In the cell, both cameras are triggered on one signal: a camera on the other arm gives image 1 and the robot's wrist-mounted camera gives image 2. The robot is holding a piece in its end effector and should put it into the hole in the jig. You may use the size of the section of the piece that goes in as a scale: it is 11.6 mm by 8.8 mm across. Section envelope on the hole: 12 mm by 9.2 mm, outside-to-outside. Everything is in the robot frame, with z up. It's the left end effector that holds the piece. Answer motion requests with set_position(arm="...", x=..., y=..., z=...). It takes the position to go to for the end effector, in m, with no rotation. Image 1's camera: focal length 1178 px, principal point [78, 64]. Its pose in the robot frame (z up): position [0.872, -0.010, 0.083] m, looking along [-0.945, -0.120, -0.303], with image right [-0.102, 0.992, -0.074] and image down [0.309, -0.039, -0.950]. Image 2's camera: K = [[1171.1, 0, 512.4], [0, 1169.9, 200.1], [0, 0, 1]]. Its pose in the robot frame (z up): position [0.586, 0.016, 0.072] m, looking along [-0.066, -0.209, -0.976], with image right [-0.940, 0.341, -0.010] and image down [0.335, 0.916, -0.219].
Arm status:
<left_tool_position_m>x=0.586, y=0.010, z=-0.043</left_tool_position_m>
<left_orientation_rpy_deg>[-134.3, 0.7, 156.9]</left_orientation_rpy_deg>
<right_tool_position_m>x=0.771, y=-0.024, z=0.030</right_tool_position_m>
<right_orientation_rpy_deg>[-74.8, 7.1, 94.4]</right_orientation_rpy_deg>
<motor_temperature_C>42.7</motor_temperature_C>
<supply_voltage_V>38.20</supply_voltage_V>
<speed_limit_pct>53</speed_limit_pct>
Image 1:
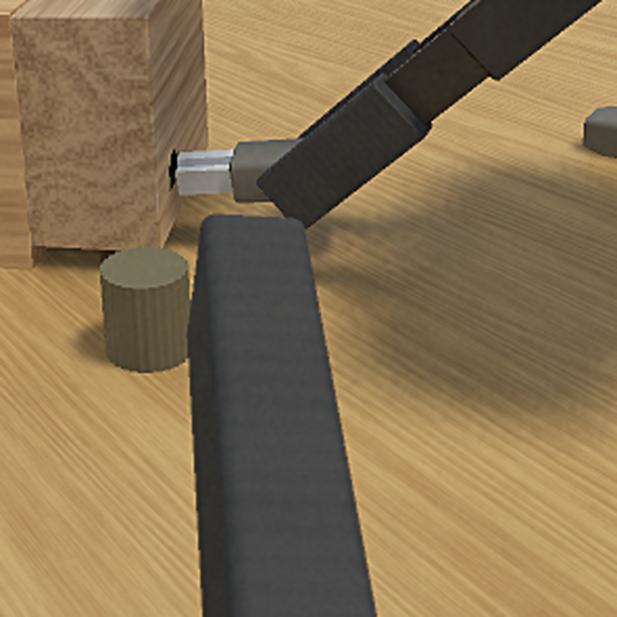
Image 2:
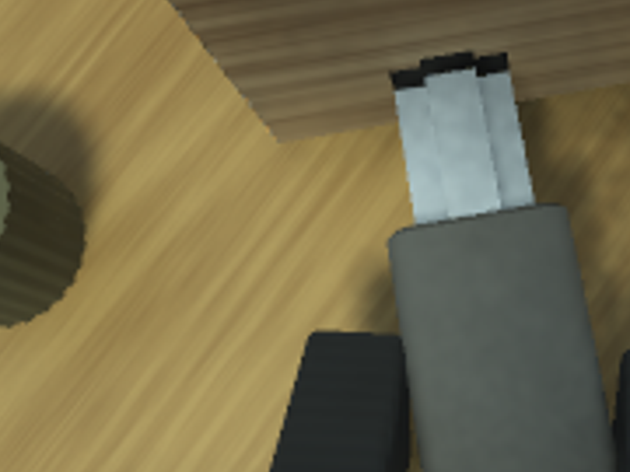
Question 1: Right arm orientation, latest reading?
[-74.8, 7.1, 94.4]
